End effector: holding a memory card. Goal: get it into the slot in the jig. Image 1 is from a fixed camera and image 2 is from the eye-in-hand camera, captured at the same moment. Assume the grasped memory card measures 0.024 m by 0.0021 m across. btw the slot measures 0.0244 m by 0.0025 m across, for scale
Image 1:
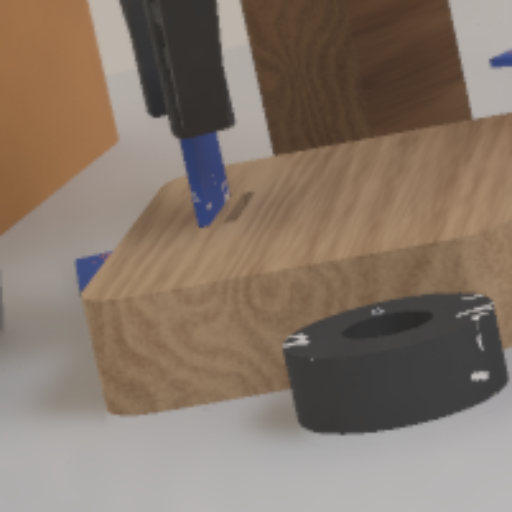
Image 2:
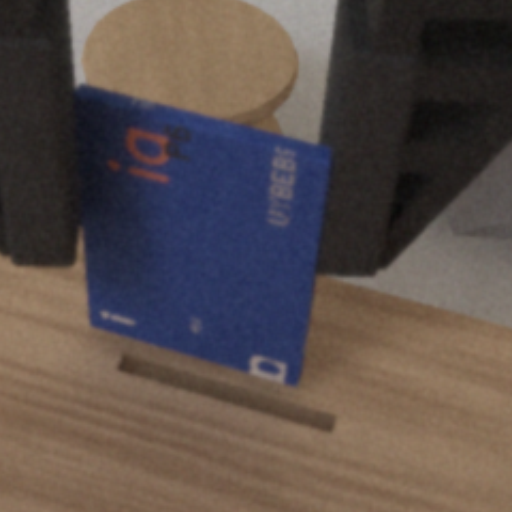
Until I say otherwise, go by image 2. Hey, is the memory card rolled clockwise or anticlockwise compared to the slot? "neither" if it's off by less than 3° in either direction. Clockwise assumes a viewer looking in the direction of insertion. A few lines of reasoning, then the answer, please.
Across its lower end, its midline runs from [93, 320] to [299, 381]
Matched to the slot, that would run from [93, 321] to [299, 380]
So it's rolled about 0°
Answer: neither
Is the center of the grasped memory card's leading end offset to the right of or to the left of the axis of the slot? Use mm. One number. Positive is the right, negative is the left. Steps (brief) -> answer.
Lower end at [194, 350], slot at [225, 392]
Gap along the axis ≈ 0.8 mm
Pushed straight in, it lands at [194, 354]
Its miss has a component of 32.8 px to the left
Scale that way ≈ 9.2 px/mm
Offset = 32.8 / 9.2 = 3.6 mm
Answer: -3.6
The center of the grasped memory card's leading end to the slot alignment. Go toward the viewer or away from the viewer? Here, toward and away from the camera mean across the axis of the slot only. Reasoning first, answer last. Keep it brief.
Image 2: lower end at [194, 350], slot at [225, 392]
Image 1: lower end at [215, 212], slot at [239, 206]
Let g be the gap along the axis, d the offset away from image 2's camera, and s the offset to the right in image 2
s ≈ -3.6 mm
In image 2 it looks 4.4 mm out along the axis: 0.6 g + 0.8 d + 0.02 s = 4.4
In image 1 it looks 0.0 mm out along the axis: 0.98 g - 0.02 d + 0.18 s = 0.0
Solving: g = 0.8 mm, d = 5.0 mm
Answer: toward
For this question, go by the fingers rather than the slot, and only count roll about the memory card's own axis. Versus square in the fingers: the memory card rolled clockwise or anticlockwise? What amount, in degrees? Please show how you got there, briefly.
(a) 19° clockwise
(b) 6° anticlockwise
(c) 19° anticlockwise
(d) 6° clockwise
Across its lower end, its midline runs from [93, 320] to [299, 381]
Square in the fingers, that would run from [84, 347] to [303, 353]
So it's rolled about 19° clockwise
Answer: a
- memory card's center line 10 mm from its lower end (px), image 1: [203, 158]
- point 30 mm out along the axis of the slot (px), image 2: [239, 185]
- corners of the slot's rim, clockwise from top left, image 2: [124, 353], [337, 415], [331, 433], [115, 369]
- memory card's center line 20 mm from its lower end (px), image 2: [198, 219]
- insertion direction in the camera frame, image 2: [-0.06, 0.63, 0.77]
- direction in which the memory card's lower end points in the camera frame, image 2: [-0.06, 0.63, 0.77]
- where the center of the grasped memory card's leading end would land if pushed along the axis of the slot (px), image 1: [215, 216]
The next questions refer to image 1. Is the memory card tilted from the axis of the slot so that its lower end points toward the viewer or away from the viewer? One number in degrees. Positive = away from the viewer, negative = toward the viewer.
0
